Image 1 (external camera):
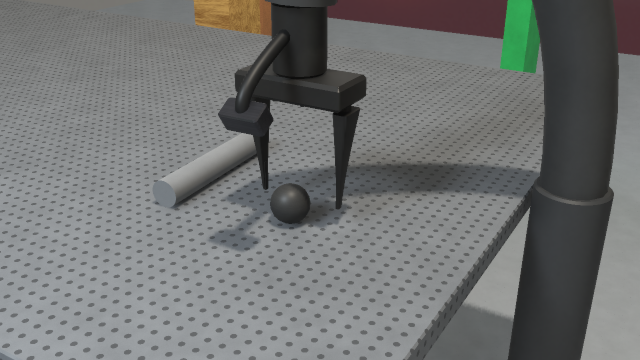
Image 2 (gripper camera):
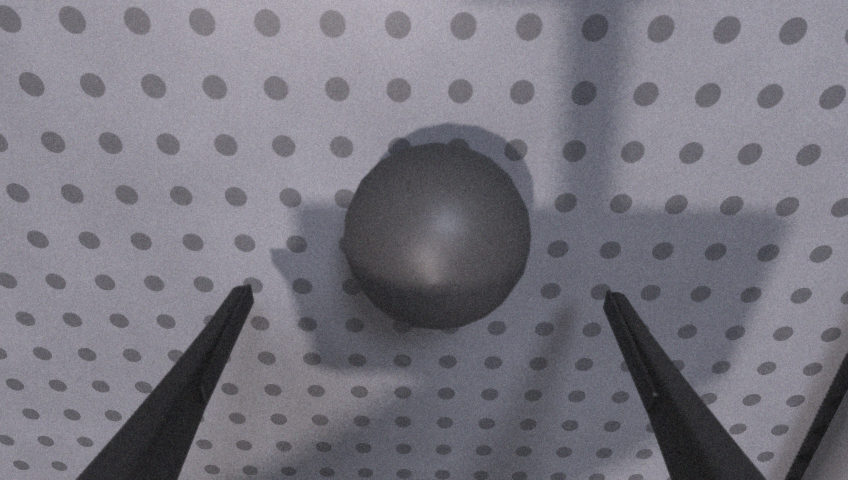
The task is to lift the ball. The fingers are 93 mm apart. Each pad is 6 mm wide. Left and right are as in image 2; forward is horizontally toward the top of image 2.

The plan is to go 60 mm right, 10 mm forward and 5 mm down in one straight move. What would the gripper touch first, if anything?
The ball
